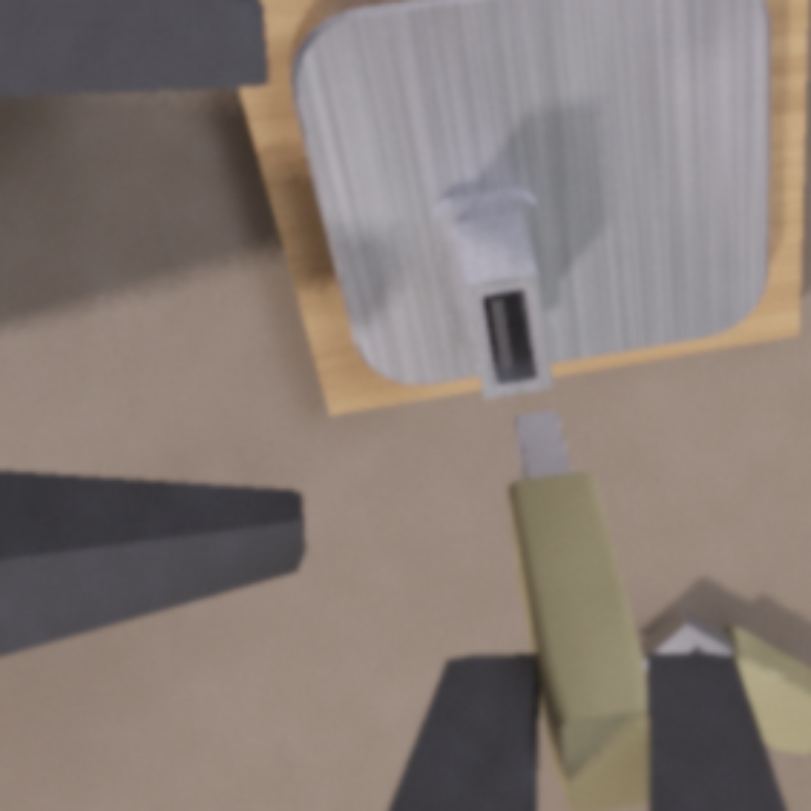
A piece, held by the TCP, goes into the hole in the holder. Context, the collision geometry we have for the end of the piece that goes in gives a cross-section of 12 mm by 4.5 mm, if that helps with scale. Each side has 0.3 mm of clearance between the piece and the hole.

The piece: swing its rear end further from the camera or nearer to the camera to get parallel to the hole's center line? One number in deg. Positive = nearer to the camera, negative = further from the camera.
-3.2
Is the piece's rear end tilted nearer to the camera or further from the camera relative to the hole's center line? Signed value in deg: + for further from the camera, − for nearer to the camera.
-3.2
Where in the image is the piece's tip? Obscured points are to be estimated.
(539, 459)
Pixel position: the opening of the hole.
(510, 338)
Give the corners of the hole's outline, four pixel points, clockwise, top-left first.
(481, 295), (525, 288), (538, 378), (496, 385)
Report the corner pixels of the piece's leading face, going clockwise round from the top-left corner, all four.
(513, 414), (556, 409), (564, 501), (523, 506)
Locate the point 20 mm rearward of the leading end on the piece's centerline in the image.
(567, 582)
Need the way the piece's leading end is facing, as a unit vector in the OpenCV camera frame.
[-0.19, -0.69, 0.69]
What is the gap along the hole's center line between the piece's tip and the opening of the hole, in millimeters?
22.1
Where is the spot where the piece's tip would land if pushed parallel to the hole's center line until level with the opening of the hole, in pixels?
(509, 338)
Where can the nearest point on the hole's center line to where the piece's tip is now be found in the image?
(540, 458)
